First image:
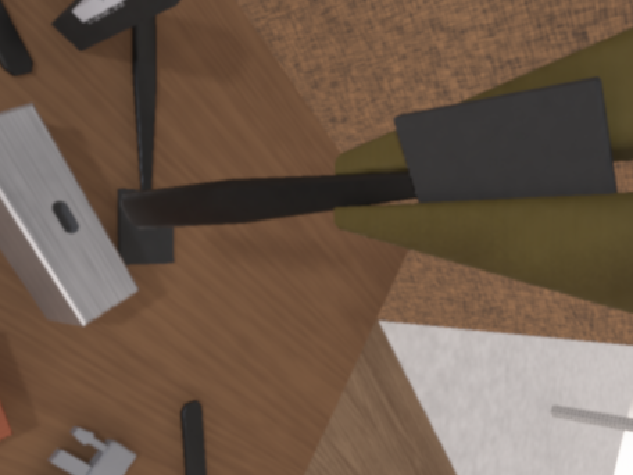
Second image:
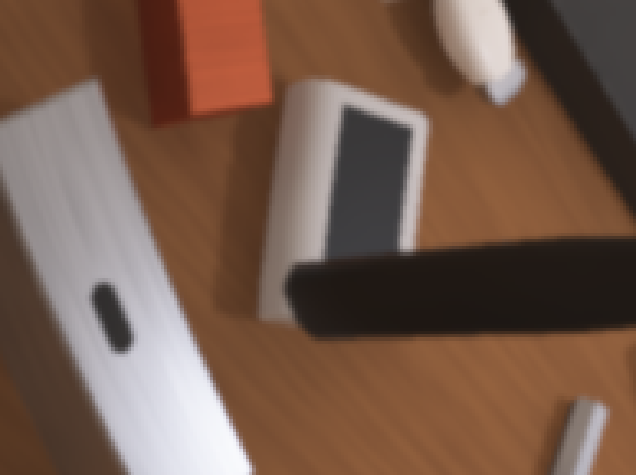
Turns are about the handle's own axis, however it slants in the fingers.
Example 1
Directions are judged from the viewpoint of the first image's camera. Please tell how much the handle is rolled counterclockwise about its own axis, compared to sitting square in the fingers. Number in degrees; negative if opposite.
+31
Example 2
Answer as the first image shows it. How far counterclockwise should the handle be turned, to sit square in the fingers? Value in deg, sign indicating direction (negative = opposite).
-31
